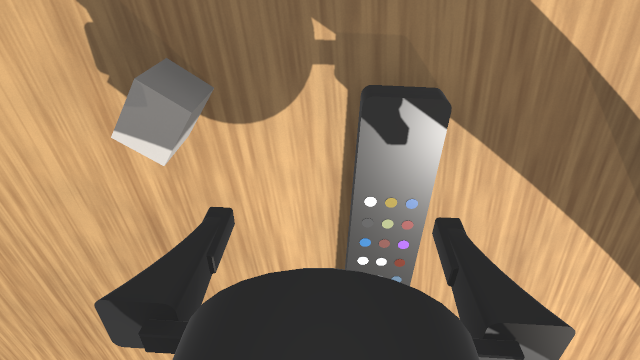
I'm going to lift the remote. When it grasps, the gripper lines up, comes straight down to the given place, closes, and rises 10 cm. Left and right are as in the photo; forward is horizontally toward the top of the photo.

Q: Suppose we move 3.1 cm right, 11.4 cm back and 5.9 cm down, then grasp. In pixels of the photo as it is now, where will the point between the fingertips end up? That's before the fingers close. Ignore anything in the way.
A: (373, 291)

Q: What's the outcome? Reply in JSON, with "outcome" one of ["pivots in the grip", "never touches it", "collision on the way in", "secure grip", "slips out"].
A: {"outcome": "secure grip"}

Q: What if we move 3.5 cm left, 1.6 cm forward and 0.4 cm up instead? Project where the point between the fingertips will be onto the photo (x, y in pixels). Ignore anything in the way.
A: (250, 195)

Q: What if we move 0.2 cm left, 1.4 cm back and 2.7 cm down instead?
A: (330, 209)

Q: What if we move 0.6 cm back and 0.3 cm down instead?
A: (332, 227)

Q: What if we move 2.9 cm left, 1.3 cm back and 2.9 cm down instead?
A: (279, 203)
